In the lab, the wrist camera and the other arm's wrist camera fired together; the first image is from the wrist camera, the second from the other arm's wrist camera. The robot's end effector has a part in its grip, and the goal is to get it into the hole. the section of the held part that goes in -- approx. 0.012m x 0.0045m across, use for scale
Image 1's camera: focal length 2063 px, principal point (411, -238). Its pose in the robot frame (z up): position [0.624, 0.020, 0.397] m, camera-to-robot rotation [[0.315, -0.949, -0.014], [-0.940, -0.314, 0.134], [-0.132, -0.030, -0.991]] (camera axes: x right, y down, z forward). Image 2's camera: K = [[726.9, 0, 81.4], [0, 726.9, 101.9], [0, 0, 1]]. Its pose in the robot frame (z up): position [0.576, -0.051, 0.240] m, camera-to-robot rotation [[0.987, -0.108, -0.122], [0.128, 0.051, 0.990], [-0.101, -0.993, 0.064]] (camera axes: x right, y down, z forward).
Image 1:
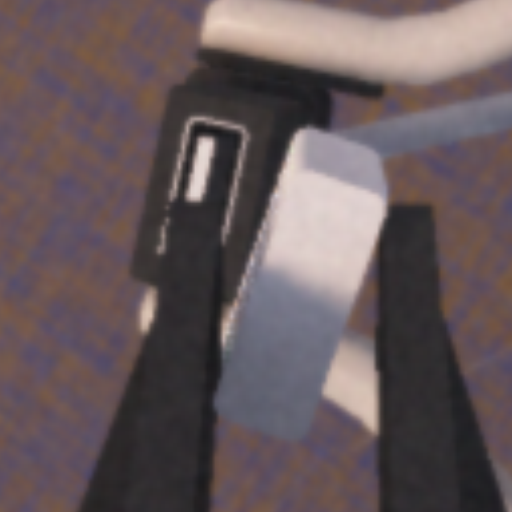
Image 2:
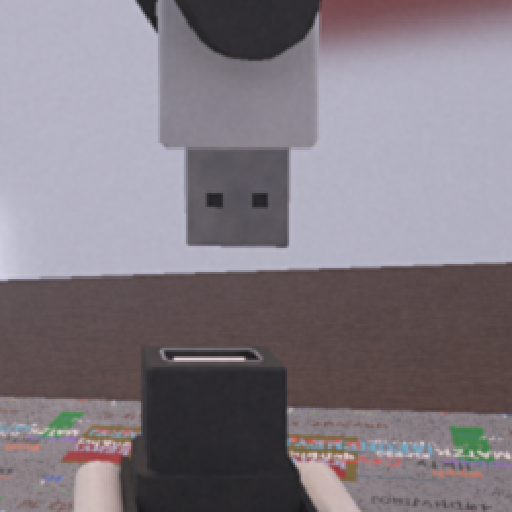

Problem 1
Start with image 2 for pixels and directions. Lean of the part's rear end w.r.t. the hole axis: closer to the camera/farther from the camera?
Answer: closer
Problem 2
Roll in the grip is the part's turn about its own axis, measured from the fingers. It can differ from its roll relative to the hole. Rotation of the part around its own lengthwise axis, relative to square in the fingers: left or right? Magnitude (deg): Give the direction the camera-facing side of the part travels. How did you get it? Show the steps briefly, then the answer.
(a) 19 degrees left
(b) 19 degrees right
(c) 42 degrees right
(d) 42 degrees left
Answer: Across its tip, its midline runs from (186, 240) to (286, 242)
Square in the fingers, that would run from (188, 245) to (281, 237)
So it's rolled about 19° left
So: a
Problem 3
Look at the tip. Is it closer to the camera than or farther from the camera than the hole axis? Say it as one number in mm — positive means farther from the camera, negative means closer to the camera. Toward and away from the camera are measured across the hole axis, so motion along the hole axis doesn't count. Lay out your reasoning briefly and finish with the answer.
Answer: Image 2: tip at (235, 241), hole at (210, 355)
Image 1: tip at (303, 226), hole at (203, 192)
Let g be the gap along the axis, d the offset away from image 2's camera, and s the offset to the right in image 2
s ≈ 3.4 mm
In image 2 it looks 13.3 mm out along the axis: 0.96 g + 0.26 d = 13.3
In image 1 it looks 5.4 mm across the axis (down is positive): -0.68 d - 0.73 s = 5.4
Solving: g = 17.0 mm, d = -11.6 mm
So: -11.6
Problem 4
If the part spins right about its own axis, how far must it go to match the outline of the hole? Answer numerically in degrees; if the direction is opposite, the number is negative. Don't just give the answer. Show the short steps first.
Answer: Across its tip, its midline runs from (186, 240) to (286, 242)
Matched to the hole, that would run from (186, 242) to (285, 240)
So it's rolled about 8° left
So: 8
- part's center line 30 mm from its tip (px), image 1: (300, 292)
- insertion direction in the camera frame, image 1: [0.11, 0.13, 0.99]
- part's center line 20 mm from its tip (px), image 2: (235, 77)
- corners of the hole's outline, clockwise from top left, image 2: (162, 350), (252, 350), (261, 361), (166, 361)
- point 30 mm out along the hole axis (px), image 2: (207, 136)
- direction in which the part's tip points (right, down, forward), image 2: [0.02, 0.99, 0.10]
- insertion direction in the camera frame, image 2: [0.00, 1.00, -0.06]
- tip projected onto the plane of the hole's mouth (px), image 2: (237, 384)
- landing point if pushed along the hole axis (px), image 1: (333, 208)
